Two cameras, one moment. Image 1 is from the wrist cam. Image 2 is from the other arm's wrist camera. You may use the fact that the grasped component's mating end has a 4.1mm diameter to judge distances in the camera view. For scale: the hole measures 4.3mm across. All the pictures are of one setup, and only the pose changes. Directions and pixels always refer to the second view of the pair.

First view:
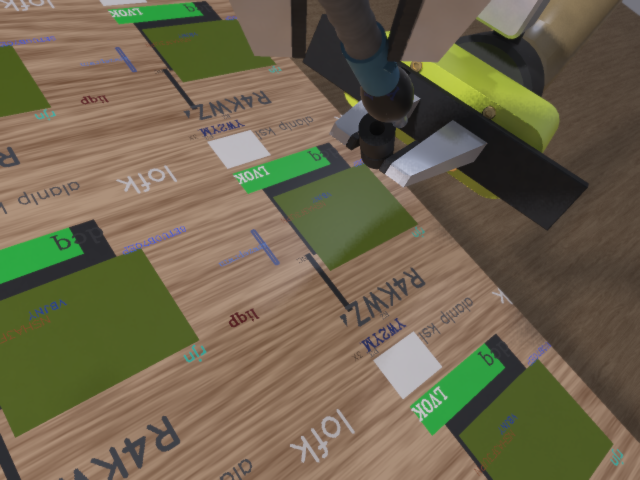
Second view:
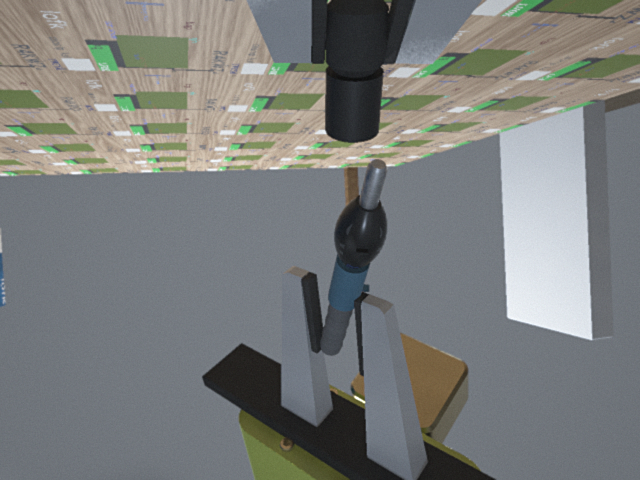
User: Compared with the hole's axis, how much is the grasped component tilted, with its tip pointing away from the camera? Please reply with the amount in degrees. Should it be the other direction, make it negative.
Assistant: -8

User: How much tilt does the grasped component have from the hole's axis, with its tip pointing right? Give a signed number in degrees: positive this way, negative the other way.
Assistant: 8

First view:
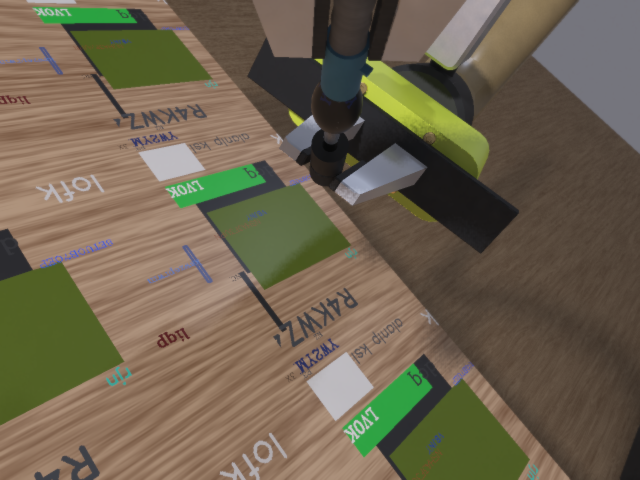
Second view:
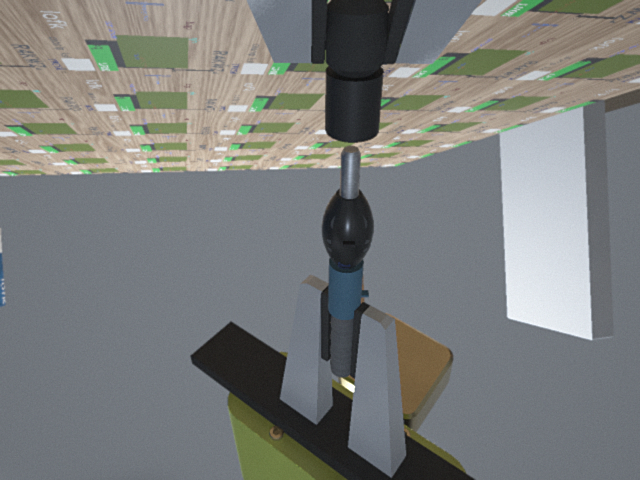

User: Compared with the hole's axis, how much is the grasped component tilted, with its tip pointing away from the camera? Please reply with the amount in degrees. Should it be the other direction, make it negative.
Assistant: 0

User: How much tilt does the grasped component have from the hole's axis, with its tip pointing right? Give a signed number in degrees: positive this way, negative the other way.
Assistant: 0
